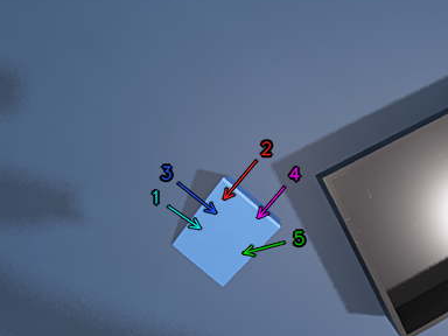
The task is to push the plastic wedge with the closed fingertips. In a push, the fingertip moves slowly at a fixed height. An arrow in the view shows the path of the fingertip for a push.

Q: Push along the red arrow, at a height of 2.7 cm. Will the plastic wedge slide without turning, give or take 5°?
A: No
